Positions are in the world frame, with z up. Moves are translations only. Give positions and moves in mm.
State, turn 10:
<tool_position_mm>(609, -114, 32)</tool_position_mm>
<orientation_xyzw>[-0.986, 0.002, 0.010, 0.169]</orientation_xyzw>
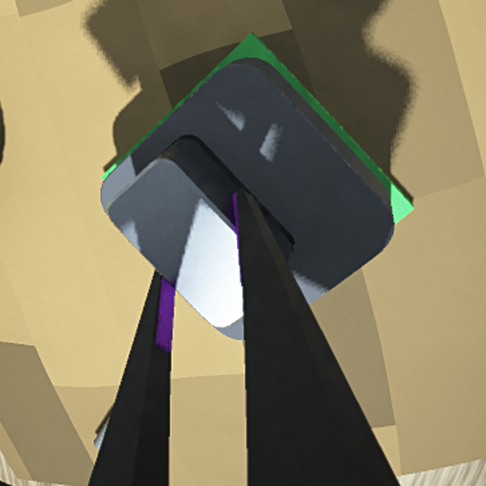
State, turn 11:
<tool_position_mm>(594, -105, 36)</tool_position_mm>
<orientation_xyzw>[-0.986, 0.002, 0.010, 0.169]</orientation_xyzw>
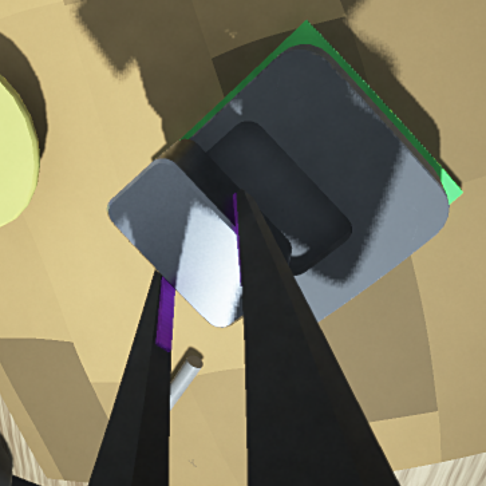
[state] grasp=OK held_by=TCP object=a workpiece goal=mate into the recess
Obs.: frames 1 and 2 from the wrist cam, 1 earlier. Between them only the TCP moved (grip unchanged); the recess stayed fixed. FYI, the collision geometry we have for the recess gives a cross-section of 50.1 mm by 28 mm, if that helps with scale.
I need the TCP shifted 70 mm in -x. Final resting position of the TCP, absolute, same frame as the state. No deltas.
(524, -105, 36)
